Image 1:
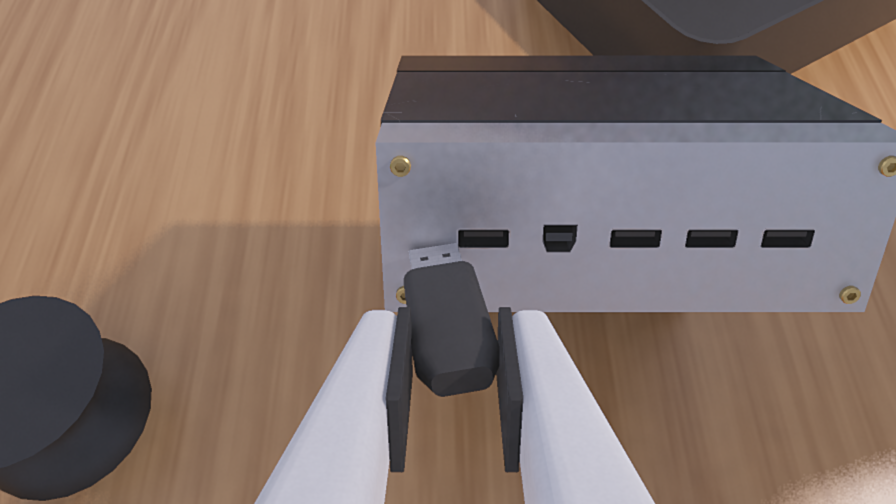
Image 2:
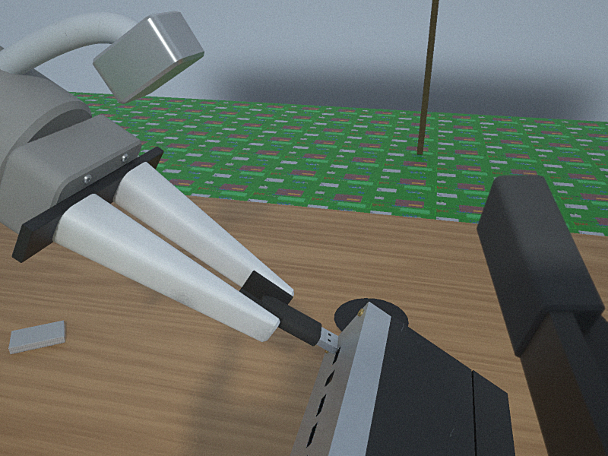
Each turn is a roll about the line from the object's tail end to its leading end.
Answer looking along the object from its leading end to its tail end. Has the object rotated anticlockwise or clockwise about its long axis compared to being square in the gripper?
Clockwise
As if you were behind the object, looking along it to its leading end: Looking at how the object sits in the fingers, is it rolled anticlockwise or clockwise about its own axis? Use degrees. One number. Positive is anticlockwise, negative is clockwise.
6
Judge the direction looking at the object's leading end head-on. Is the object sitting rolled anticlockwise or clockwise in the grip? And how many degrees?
6 degrees clockwise
